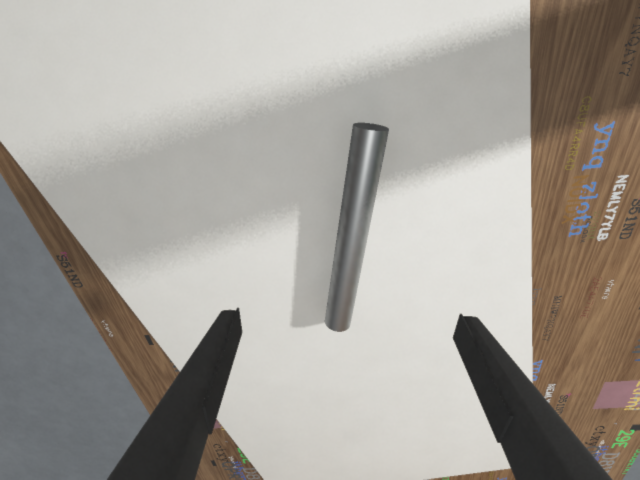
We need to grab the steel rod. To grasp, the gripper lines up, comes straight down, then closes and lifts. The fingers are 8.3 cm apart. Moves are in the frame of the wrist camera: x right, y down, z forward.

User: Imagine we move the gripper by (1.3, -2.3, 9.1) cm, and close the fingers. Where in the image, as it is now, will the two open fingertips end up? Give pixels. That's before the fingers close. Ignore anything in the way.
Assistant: (292, 252) and (418, 255)

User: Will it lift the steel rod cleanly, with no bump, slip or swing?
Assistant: No

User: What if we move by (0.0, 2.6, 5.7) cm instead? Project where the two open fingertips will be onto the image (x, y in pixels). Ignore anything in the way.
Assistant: (265, 341) and (413, 345)

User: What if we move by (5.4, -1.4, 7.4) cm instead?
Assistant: (357, 267) and (494, 271)
